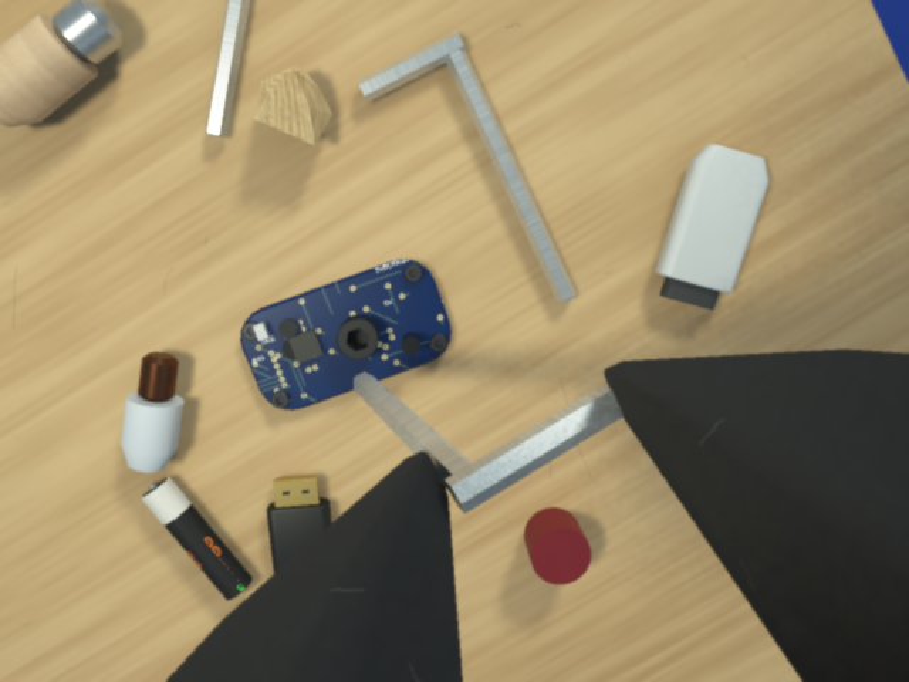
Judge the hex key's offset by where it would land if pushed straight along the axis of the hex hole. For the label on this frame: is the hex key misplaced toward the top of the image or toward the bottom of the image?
Bottom
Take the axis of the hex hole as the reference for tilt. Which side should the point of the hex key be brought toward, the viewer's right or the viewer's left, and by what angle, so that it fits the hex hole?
The viewer's right, 16°
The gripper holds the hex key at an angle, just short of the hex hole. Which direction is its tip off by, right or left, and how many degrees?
Left, 16 degrees
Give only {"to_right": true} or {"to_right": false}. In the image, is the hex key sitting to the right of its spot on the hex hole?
{"to_right": true}
